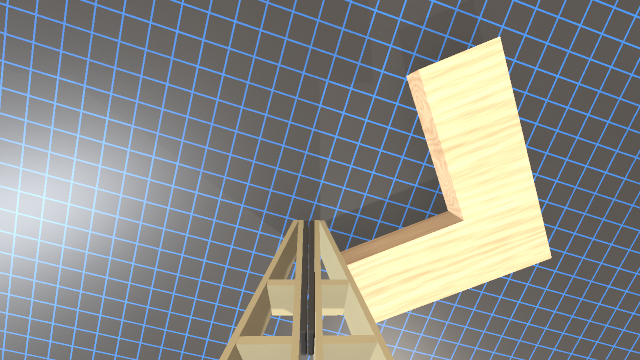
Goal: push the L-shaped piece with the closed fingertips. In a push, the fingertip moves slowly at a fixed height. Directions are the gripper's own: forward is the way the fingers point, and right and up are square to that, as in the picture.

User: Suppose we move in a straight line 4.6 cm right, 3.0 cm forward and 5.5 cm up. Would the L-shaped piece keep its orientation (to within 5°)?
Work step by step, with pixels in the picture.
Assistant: The push goes from (308, 235) to (458, 48).
In the picture, it goes mostly up.
The center of mass is at (452, 207).
The push's line passes left of the center of mass.
Pushing up, left of the center of mass, turns it clockwise.
Answer: No

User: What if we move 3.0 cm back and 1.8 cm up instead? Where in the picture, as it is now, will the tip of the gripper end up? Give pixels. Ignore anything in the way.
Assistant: (308, 292)

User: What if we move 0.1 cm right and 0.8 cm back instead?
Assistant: (310, 255)
